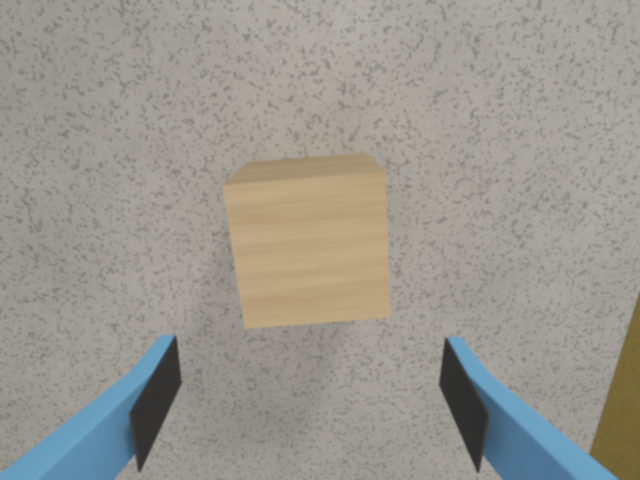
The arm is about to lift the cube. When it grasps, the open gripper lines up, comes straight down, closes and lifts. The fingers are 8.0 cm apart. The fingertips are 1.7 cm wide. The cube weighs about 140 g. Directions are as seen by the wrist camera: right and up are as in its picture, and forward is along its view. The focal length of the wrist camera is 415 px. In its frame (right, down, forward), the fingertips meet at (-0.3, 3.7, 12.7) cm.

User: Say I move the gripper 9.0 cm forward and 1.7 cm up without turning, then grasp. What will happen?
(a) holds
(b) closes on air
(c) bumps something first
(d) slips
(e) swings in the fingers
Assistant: a

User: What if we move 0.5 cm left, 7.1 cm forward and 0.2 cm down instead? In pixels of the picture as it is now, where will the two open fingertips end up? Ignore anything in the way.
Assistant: (219, 320) and (387, 322)

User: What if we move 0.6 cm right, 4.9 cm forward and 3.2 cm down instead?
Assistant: (232, 402) and (421, 403)

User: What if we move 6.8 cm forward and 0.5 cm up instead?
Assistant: (228, 307) and (399, 308)
